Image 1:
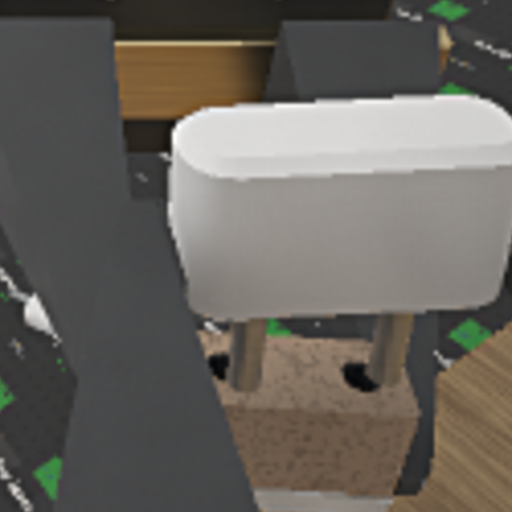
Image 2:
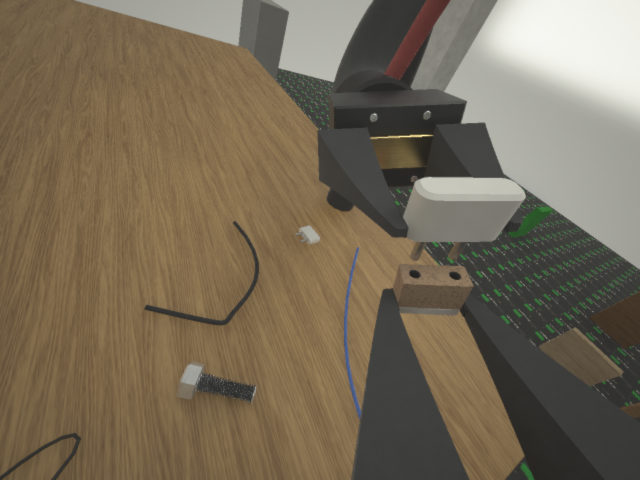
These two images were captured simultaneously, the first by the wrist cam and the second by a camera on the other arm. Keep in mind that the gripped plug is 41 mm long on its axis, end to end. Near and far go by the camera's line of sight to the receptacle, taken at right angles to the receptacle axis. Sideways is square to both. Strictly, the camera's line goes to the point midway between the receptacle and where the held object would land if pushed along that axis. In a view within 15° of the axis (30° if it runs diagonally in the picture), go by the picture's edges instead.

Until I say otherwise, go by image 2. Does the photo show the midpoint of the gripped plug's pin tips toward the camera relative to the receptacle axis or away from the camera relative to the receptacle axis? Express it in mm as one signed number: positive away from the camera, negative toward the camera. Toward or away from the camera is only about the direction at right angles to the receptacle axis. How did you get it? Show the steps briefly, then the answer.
Image 2: leading end at (433,257), receptacle at (434,274)
Image 1: leading end at (313,381), receptacle at (293,371)
Let g be the gap along the axis, d the offset away from image 2's camera, and s the offset to the right in image 2
s ≈ -3.4 mm
In image 2 it looks 7.3 mm out along the axis: 0.73 g + 0.68 d + 0.01 s = 7.3
In image 1 it looks -0.3 mm out along the axis: 0.68 g - 0.73 d + 0.09 s = -0.3
Solving: g = 5.4 mm, d = 5.0 mm
Answer: 5.0
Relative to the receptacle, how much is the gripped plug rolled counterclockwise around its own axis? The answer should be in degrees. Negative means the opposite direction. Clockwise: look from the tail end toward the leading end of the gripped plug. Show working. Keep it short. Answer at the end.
Across its leading end, its midline runs from (409,258) to (456,257)
Matched to the receptacle, that would run from (409,256) to (457,259)
So it's rolled about 6° counterclockwise
Answer: 6
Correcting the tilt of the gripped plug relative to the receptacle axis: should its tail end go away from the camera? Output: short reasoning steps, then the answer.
If it were straight, the gripped plug would be seen about 50° from end-on
It's seen about 47° from end-on
Its tail end leans 50 - 47 = 3° toward the camera, so its leading end points away from the camera
Answer: yes
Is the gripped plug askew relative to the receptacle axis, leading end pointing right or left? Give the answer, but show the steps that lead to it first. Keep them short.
Leading end at (433,257)
30 mm back along its center line: (458,209)
If it were straight, that would be at (453,205)
The difference has a component of 6.6 px right
At about 2.69 px/mm, that's 6.6 / 2.69 = 2.5 mm
Its tail end leans asin(2.5 / 30) = 5° that way, so its leading end points left
Answer: left
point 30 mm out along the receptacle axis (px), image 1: (331,214)
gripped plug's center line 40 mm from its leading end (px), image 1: (348,134)
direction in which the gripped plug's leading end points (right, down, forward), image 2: [-0.04, 0.70, 0.71]
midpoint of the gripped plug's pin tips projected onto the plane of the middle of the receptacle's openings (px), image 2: (430,265)
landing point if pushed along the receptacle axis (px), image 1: (306,407)
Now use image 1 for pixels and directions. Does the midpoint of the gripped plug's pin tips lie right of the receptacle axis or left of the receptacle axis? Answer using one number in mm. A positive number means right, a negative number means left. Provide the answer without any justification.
2.8
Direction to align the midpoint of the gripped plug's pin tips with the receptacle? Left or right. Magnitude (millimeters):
left, 2.8 mm
